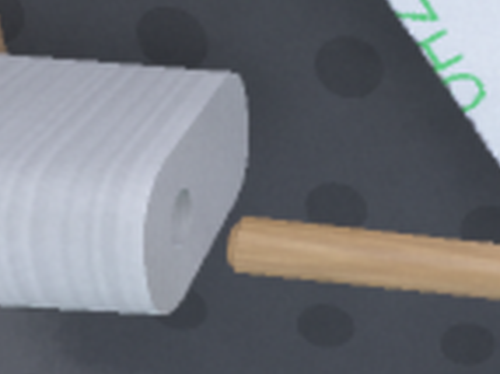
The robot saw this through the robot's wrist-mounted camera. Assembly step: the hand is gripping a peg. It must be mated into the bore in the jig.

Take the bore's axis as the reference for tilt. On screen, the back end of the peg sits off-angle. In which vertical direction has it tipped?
Down

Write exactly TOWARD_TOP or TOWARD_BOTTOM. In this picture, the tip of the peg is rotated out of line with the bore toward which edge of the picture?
TOWARD_TOP

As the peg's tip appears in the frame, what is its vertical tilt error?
Tip tilted up

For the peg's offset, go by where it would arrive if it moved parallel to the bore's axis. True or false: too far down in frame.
True
